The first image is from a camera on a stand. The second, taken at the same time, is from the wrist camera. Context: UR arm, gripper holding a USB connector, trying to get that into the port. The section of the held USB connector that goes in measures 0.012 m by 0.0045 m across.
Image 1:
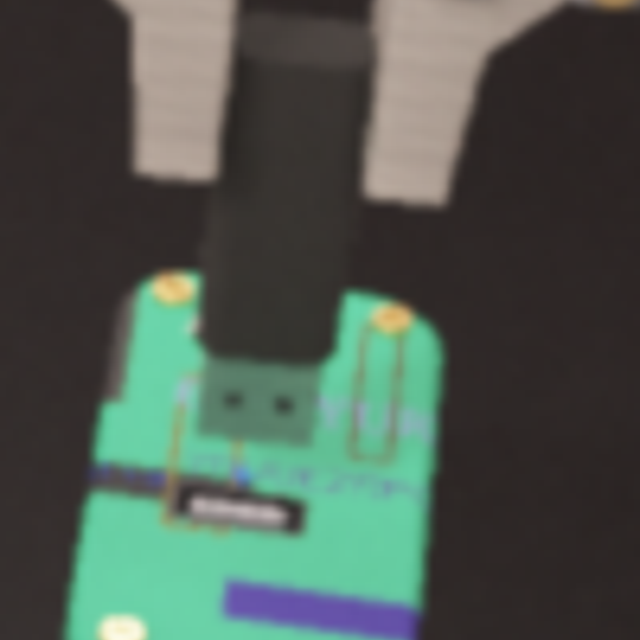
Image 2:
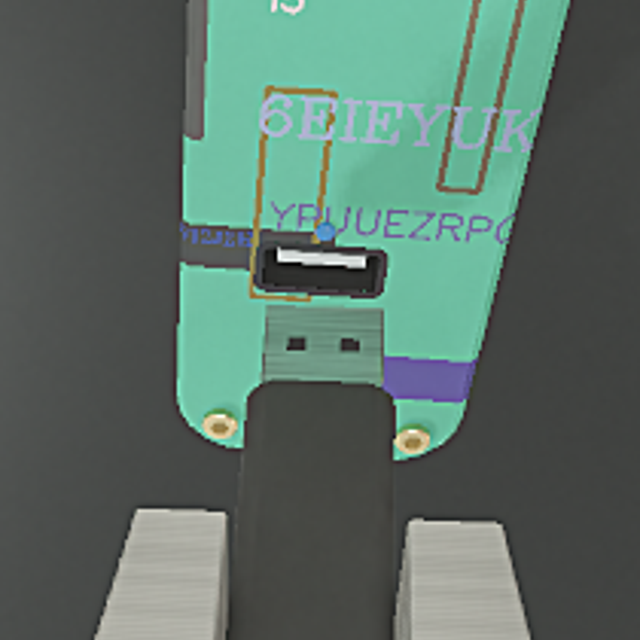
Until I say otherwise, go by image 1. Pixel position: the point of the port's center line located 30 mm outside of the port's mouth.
(268, 274)

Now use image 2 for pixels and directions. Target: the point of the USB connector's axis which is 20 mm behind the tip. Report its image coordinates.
(317, 468)

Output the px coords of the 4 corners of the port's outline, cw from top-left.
(264, 247), (381, 255), (374, 292), (261, 284)

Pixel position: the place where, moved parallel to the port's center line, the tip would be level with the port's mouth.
(326, 262)

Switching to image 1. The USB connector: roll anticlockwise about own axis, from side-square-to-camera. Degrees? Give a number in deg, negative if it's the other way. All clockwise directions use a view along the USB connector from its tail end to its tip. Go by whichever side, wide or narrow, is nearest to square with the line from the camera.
3

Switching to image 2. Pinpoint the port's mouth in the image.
(320, 270)

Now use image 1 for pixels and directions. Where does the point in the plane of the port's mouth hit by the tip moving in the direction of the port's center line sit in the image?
(244, 502)

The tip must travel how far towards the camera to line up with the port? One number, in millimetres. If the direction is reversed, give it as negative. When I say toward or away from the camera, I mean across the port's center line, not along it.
1

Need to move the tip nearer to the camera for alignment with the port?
yes

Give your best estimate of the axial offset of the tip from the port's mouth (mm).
10

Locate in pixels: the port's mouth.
(238, 508)

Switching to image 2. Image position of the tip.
(324, 320)

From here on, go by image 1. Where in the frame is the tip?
(253, 430)

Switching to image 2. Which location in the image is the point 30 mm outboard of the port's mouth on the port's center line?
(311, 471)

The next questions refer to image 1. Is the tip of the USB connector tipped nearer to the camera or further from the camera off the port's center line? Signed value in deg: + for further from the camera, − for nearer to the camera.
3

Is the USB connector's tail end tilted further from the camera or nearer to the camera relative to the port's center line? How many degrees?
3° nearer

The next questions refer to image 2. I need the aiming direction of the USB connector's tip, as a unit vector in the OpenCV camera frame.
[0.10, -0.82, 0.56]
